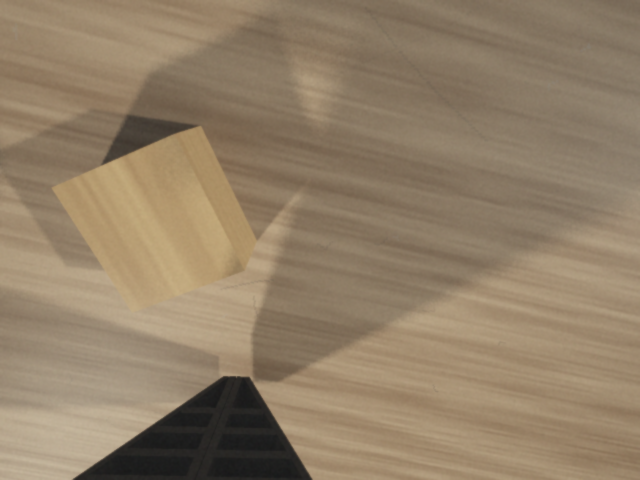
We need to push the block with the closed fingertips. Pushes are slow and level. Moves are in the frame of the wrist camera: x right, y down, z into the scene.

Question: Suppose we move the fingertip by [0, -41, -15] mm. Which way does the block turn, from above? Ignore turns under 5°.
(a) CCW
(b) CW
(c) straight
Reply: a
